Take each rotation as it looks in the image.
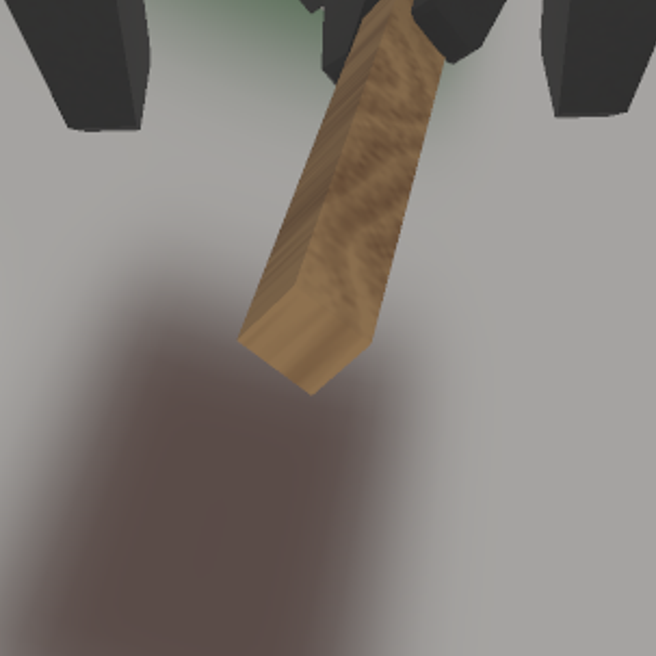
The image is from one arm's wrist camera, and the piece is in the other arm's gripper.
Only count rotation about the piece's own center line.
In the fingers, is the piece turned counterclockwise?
yes
